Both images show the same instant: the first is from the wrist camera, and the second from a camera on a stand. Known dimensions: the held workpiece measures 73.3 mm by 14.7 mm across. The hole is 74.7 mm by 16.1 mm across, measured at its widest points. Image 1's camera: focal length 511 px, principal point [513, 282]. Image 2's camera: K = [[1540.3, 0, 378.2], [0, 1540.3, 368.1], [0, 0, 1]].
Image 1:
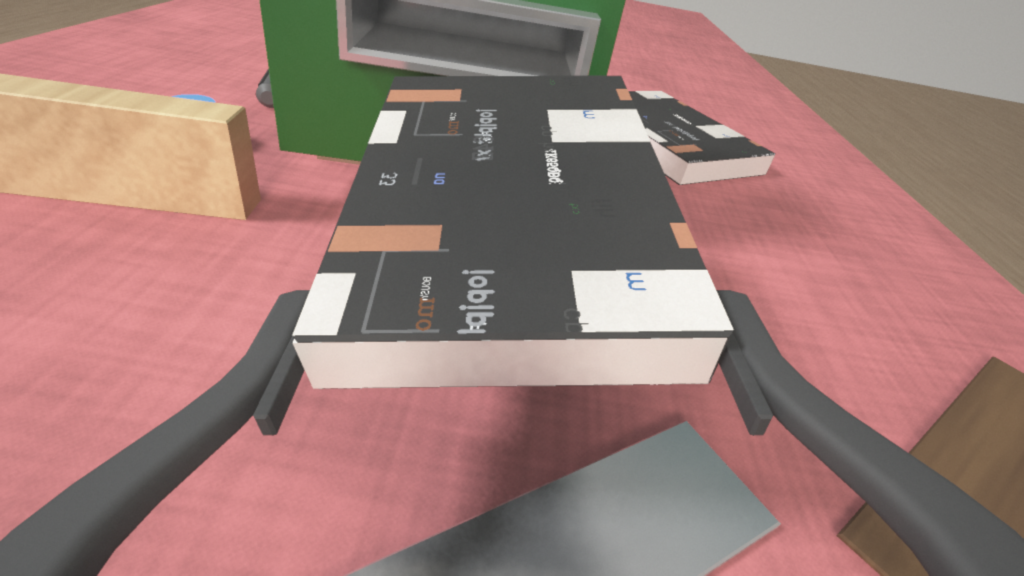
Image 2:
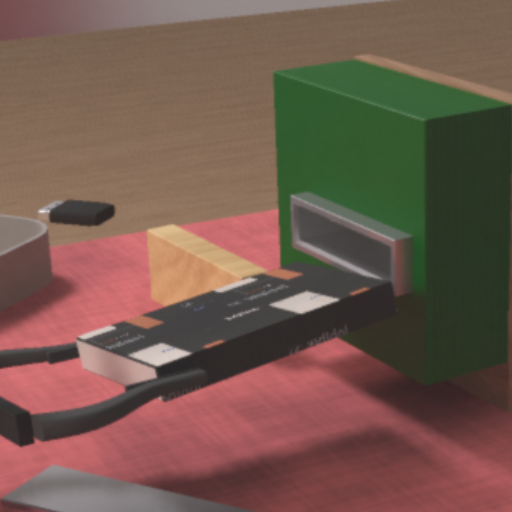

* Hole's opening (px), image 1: [467, 40]
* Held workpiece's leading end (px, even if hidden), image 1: [508, 97]
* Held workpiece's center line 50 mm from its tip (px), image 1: [510, 176]
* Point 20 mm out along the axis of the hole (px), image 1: [462, 56]
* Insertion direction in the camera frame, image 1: [0.00, -0.61, 0.79]
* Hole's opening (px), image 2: [340, 243]
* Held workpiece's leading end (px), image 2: [346, 286]
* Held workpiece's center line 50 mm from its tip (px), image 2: [249, 321]
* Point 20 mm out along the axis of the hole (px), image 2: [301, 252]
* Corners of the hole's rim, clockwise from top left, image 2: [295, 206], [388, 247], [388, 283], [296, 240]
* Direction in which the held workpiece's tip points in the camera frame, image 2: [0.80, -0.32, 0.50]
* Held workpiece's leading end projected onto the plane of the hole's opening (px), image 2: [360, 283]
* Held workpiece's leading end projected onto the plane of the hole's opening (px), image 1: [508, 90]

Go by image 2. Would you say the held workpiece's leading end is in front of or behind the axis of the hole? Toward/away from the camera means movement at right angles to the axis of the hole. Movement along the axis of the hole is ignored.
In front

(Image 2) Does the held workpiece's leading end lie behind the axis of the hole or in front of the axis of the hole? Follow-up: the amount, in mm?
In front, 9.3 mm

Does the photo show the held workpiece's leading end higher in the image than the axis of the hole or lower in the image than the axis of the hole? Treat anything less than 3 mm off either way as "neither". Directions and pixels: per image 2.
Lower

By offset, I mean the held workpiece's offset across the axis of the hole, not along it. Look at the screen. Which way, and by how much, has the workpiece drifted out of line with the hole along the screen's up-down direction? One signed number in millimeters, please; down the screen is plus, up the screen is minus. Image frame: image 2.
+18.7 mm

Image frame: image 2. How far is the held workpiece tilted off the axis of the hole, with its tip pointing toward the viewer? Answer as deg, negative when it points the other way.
0

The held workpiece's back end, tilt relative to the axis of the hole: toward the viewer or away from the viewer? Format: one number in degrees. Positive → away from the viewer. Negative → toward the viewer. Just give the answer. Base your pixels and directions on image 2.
0

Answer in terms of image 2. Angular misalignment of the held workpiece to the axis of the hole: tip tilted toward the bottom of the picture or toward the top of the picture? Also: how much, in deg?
Up, 6°

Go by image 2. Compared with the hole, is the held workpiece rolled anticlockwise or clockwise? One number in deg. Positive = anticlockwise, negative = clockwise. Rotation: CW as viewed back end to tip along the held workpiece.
8

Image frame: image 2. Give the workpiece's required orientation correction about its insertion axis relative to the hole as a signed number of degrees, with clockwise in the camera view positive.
8°
